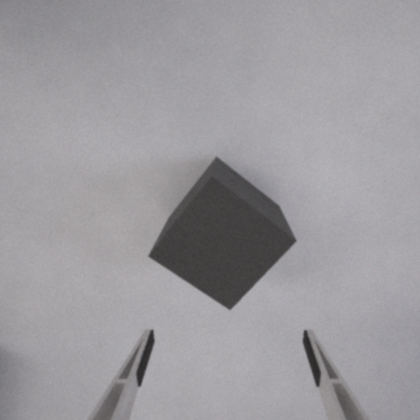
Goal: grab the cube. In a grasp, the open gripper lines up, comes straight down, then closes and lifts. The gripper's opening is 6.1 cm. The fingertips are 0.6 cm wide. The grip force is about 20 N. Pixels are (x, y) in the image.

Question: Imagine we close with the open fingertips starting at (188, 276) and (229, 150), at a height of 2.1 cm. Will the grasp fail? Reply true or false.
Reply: false
